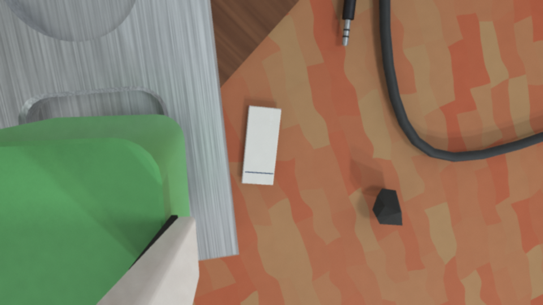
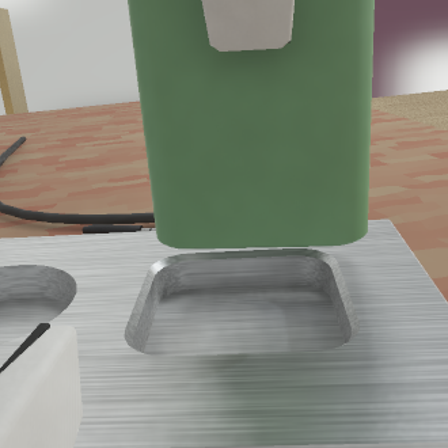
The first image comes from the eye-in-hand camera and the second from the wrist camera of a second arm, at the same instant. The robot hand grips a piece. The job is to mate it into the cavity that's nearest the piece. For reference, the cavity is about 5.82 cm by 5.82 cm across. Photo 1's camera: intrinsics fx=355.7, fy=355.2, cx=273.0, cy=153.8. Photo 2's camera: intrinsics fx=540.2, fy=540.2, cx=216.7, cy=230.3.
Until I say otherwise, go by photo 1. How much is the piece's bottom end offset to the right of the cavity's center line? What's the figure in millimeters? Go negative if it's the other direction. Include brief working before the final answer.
Leading end at [116, 185], cavity at [102, 159]
Gap along the axis ≈ 21.7 mm
Pushed straight in, it lands at [128, 172]
Its miss has a component of 24.6 px right
Scale that way ≈ 2.33 px/mm
Offset = 24.6 / 2.33 = 10.6 mm
=> 10.6

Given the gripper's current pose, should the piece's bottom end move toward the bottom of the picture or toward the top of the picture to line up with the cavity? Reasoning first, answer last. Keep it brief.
Leading end at [116, 185], cavity at [102, 159]
Gap along the axis ≈ 21.7 mm
Pushed straight in, it lands at [128, 172]
Its miss has a component of 14.5 px toward the bottom of the picture
Scale that way ≈ 2.15 px/mm
Offset = 14.5 / 2.15 = 6.7 mm
=> up

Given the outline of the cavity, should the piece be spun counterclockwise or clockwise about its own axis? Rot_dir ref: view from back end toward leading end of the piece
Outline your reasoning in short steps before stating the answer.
Across its leading end, its midline runs from [108, 117] to [123, 248]
Matched to the cavity, that would run from [103, 118] to [127, 247]
So it's rolled about 4° clockwise
=> counterclockwise
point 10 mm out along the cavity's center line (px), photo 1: [95, 163]
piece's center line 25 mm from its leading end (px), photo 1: [95, 206]
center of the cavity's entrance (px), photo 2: [240, 292]
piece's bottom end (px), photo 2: [262, 211]
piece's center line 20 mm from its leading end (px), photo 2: [259, 145]
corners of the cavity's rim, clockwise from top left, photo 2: [158, 256], [326, 249], [359, 345], [123, 353]
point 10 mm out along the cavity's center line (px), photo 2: [239, 262]
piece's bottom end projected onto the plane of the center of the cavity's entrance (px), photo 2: [265, 276]
